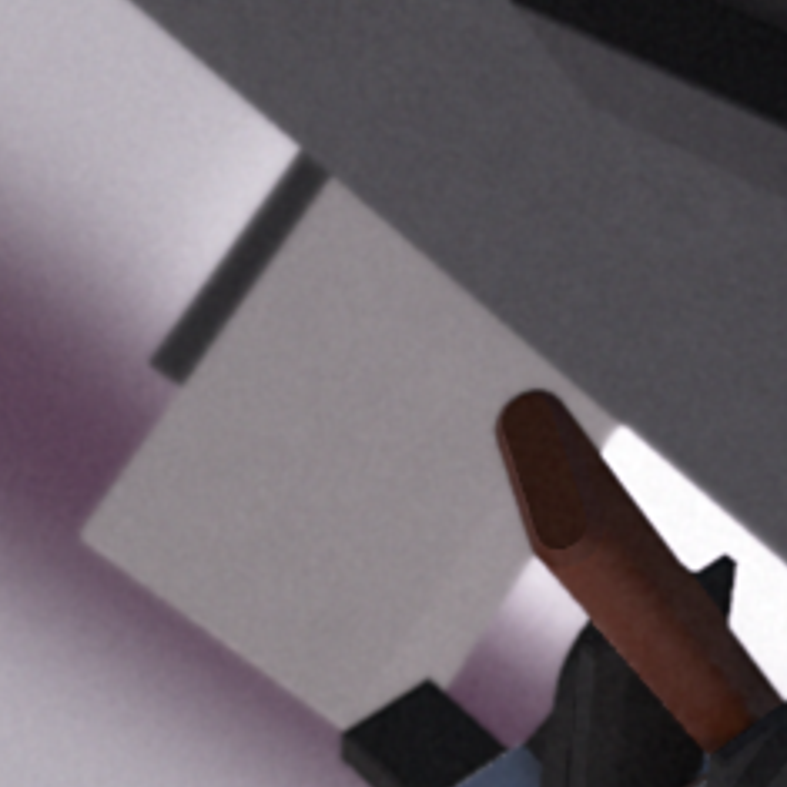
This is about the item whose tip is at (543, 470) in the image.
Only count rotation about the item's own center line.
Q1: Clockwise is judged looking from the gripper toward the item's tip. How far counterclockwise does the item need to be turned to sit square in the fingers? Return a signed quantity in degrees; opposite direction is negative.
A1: -28

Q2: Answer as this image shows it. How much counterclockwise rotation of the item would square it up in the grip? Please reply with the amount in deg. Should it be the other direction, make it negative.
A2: 28

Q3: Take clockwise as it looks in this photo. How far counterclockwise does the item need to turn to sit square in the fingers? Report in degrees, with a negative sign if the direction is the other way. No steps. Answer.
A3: 28

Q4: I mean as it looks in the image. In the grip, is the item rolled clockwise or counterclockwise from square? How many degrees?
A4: clockwise, 28 deg
